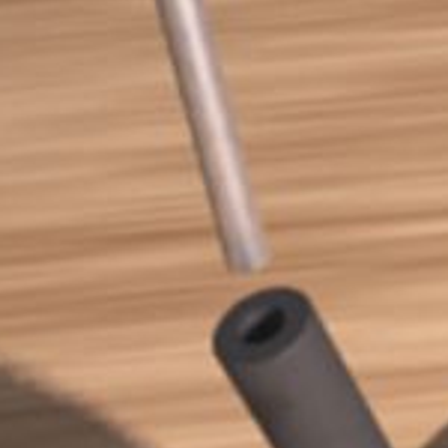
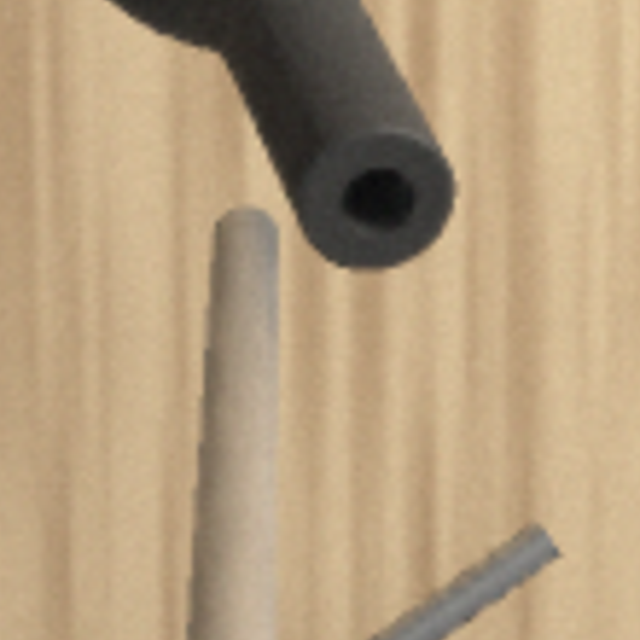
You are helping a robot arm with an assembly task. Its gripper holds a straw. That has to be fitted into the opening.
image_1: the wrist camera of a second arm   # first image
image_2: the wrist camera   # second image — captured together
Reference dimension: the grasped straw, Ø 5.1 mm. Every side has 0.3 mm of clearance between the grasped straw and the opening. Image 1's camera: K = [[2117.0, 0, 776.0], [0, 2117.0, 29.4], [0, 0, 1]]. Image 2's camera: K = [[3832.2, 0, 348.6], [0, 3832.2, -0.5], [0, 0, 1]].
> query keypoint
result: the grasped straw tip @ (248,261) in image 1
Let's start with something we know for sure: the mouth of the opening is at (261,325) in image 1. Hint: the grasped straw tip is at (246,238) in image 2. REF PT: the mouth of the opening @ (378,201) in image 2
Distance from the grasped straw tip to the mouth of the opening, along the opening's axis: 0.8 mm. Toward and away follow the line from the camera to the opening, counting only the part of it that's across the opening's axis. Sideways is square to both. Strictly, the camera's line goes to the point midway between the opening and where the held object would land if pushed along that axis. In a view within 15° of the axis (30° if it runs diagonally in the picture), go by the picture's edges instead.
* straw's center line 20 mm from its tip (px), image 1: (209,114)
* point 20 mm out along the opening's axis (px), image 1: (192,206)
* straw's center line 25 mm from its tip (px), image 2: (241,361)
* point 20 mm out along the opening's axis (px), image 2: (442,331)
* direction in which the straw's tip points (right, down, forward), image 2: [-0.01, -0.28, 0.96]
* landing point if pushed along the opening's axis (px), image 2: (244,233)
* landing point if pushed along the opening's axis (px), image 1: (250,265)
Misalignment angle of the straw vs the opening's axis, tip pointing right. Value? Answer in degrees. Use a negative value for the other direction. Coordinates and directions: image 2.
7.7
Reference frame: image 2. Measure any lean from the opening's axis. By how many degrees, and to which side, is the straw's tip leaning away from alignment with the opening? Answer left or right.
7.7 degrees, right
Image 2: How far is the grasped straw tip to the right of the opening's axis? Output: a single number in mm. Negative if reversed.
-10
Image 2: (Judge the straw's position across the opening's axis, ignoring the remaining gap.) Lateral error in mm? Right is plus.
-10 mm
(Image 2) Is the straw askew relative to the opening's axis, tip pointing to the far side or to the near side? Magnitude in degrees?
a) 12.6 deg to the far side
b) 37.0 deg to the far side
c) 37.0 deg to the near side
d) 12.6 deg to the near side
a
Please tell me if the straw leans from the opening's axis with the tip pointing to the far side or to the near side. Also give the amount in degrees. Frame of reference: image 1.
8.0 deg to the near side
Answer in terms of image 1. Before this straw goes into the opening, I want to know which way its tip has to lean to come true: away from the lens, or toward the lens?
Away from the lens
